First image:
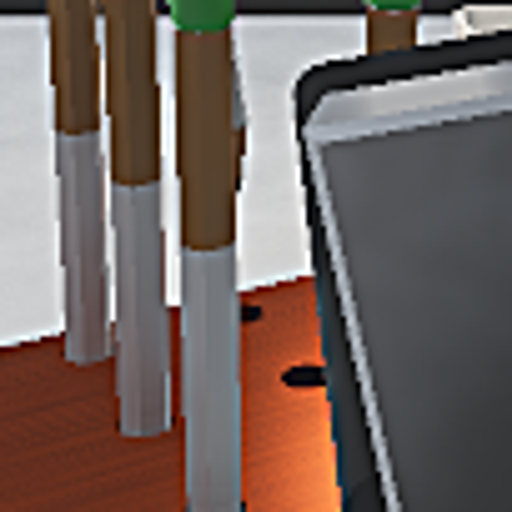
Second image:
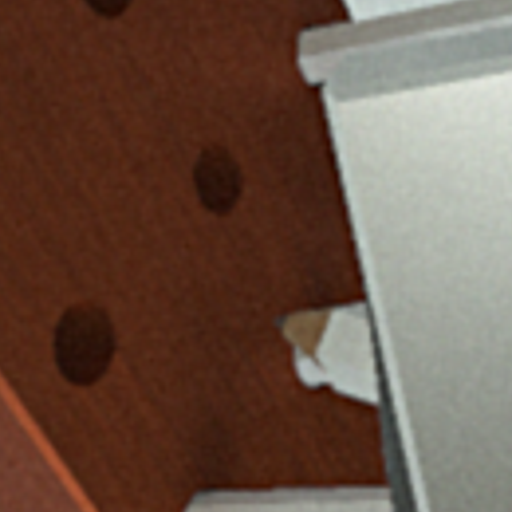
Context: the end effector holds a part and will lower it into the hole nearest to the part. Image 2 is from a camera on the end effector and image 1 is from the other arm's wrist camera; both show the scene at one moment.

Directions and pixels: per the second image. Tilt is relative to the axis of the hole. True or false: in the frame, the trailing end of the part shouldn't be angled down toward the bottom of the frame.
True

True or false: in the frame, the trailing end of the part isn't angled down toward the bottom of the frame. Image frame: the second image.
False

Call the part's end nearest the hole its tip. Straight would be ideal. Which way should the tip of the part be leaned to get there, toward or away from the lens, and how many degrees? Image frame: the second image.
Toward the lens, 17°
